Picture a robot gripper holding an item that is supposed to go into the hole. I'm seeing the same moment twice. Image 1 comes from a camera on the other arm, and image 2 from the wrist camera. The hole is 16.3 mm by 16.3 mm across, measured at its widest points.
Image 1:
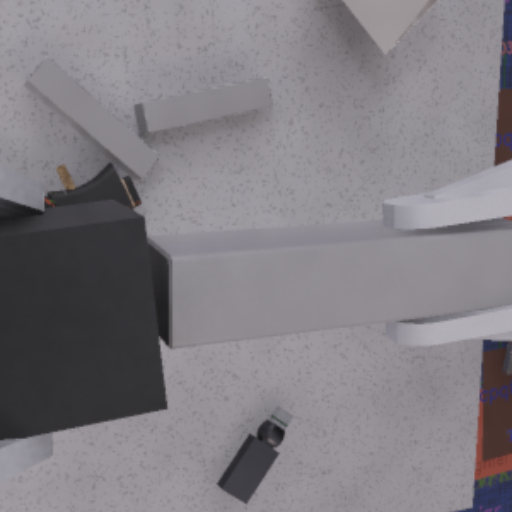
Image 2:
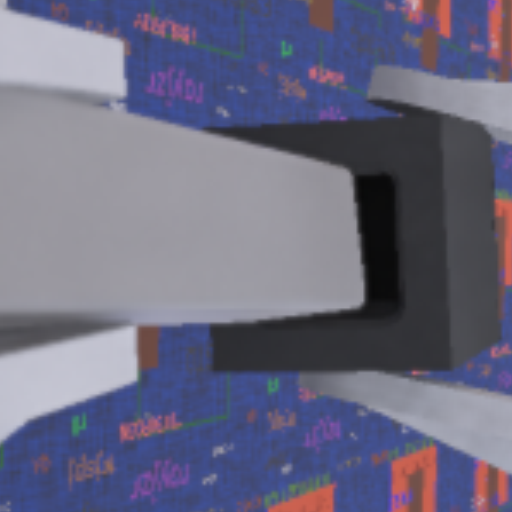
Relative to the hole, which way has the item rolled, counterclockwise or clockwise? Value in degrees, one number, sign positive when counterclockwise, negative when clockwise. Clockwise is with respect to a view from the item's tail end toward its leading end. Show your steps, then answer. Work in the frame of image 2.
Across its leading end, its midline runs from x=288, y=180 to x=301, y=310
Matched to the hole, that would run from x=294, y=180 to x=295, y=310
So it's rolled about 6° counterclockwise
=> 6

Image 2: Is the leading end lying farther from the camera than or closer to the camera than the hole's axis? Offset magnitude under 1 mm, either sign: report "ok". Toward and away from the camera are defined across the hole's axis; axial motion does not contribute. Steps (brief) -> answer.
Image 2: leading end at x=294, y=245, hole at x=323, y=246
Image 1: leading end at x=155, y=291, hole at x=138, y=295
Let g be the gap along the axis, d the offset away from image 2's camera, and s the offset downward in image 2
s ≈ -0.6 mm
In image 2 it looks 3.0 mm out along the axis: 0.31 g + 0.95 d + 0.01 s = 3.0
In image 1 it looks 2.9 mm out along the axis: 0.99 g - 0.14 d + 0.05 s = 2.9
Solving: g = 3.3 mm, d = 2.1 mm
=> farther

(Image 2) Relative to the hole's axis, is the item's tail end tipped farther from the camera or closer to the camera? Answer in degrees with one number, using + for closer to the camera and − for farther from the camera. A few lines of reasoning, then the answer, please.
If it were straight, the item would be seen about 19° from end-on
It's seen about 23° from end-on
Its tail end leans 23 - 19 = 4° farther from the camera, so its leading end points closer to the camera
=> -4

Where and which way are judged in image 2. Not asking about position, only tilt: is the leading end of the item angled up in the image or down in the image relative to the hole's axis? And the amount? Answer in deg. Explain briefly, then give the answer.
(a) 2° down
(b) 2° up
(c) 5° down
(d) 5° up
Leading end at x=294, y=245
50 mm back along its center line: x=26, y=219
If it were straight, that would be at x=72, y=274
The difference has a component of 61.7 px up in the image
At about 13.71 px/mm, that's 61.7 / 13.71 = 4.5 mm
Its tail end leans asin(4.5 / 50) = 5° that way, so its leading end points down in the image
=> c

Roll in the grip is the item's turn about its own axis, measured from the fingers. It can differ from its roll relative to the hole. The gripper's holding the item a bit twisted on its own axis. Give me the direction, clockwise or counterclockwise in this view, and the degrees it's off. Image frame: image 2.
Counterclockwise, 6°

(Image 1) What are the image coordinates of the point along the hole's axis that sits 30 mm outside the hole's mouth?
x=315, y=265

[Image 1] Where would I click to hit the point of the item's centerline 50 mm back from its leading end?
x=418, y=265

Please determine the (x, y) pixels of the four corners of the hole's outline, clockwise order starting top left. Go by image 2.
x=250, y=176, x=392, y=169, x=398, y=319, x=257, y=322

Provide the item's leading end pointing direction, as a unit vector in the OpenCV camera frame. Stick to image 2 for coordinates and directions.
[0.32, 0.07, 0.94]

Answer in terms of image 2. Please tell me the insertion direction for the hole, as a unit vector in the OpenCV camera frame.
[0.25, -0.01, 0.97]

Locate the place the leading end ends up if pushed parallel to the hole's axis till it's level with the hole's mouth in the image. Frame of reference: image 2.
x=304, y=243

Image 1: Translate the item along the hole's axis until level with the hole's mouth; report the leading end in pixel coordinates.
x=135, y=294
